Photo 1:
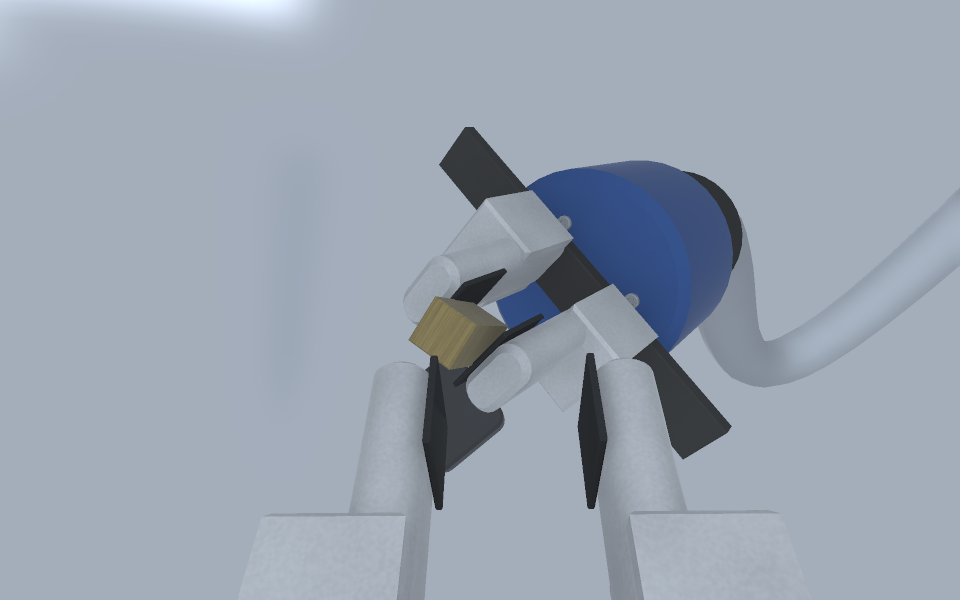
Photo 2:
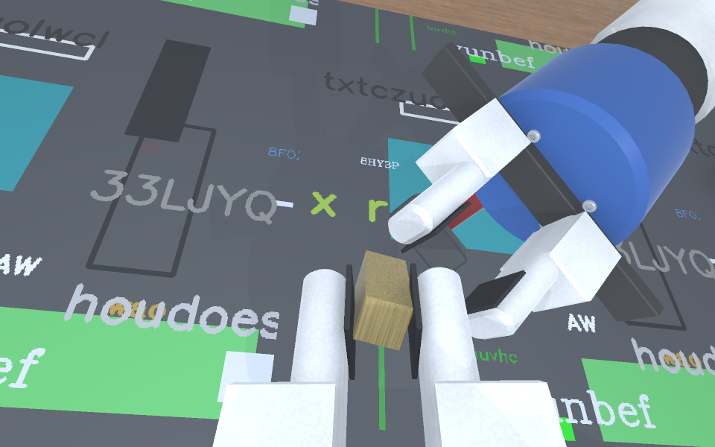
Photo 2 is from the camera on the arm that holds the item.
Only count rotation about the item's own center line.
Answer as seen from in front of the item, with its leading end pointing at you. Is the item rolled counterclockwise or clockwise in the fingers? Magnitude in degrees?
17 degrees counterclockwise
